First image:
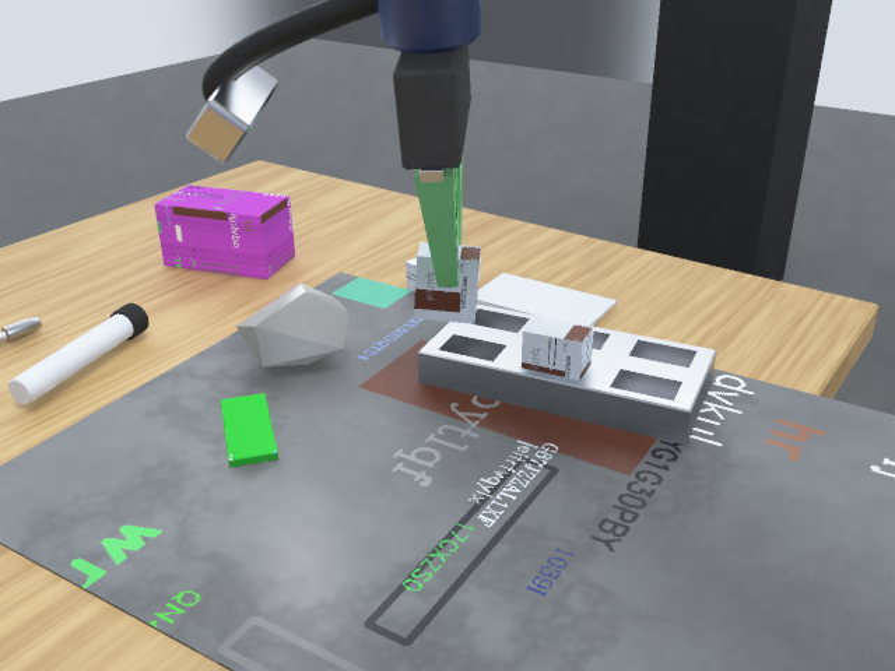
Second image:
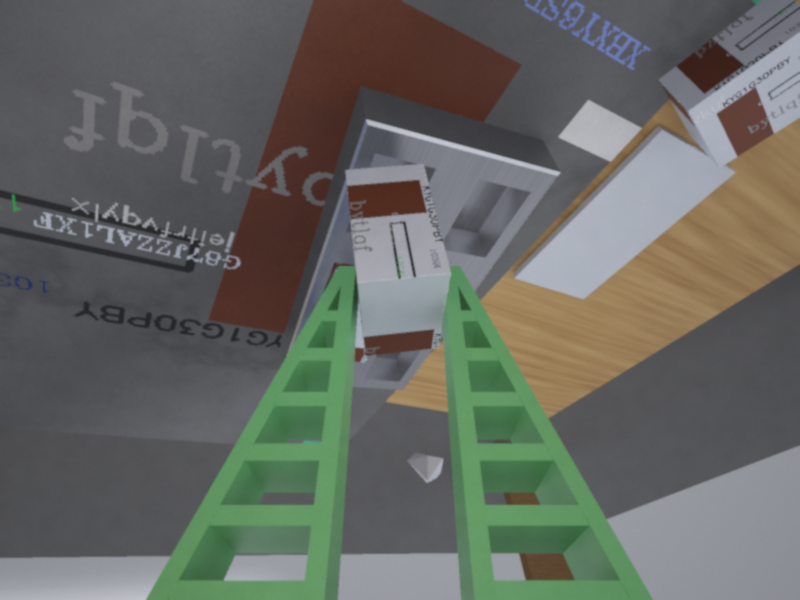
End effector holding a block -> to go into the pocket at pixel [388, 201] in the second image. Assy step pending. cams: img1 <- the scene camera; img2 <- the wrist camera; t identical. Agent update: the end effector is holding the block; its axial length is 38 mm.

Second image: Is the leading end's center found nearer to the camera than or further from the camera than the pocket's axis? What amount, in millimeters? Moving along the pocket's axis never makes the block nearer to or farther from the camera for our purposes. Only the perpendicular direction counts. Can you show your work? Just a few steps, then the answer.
The second image: leading end at [385, 212], pocket at [388, 201]
The first image: leading end at [445, 313], pocket at [472, 347]
Let g be the gap along the axis, d the offset away from the second image's camera, and s the offset to the right in the second image
s ≈ -1.6 mm
In the second image it looks 2.9 mm out along the axis: 0.64 g + 0.77 d + 0.01 s = 2.9
In the first image it looks 19.4 mm out along the axis: 0.88 g + 0.03 d + 0.48 s = 19.4
Solving: g = 23.5 mm, d = -15.7 mm
=> 15.7 mm nearer
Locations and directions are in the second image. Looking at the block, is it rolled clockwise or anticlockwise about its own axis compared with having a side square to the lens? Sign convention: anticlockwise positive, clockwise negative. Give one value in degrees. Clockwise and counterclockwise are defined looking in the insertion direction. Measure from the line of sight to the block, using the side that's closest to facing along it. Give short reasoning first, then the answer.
Across its leading end, its midline runs from [350, 215] to [420, 209]
Square to the camera, that would run from [350, 218] to [420, 206]
So it's rolled about 6° clockwise
=> -6
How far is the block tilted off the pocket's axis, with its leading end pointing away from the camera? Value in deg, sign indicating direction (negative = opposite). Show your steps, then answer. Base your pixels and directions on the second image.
If it were straight, the block would be seen about 41° from end-on
It's seen about 45° from end-on
Its back end leans 45 - 41 = 4° further from the camera, so its leading end points nearer to the camera
=> -4
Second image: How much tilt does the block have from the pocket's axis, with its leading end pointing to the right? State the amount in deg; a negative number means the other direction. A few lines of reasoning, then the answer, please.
Leading end at [385, 212]
30 mm back along its center line: [399, 294]
If it were straight, that would be at [397, 289]
The difference has a component of 0.4 px to the right
At about 3.86 px/mm, that's 0.4 / 3.86 = 0.1 mm
Its back end leans asin(0.1 / 30) = 0° that way
=> 0
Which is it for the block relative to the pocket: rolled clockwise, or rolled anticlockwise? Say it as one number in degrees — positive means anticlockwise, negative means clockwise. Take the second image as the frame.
20
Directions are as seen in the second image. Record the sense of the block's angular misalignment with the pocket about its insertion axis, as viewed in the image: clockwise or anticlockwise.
anticlockwise
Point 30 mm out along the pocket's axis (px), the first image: [473, 301]
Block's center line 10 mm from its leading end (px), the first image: [446, 297]
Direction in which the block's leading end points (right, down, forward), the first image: [-0.06, 0.89, 0.46]
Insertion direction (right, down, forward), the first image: [0.01, 0.89, 0.47]
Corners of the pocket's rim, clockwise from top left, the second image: [374, 153], [436, 168], [400, 241], [345, 231]
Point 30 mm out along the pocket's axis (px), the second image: [399, 263]
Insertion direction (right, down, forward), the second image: [-0.12, -0.77, 0.62]
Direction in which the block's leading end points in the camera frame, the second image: [-0.13, -0.81, 0.57]
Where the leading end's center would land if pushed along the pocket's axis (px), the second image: [377, 165]
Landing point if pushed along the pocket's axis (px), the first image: [445, 349]
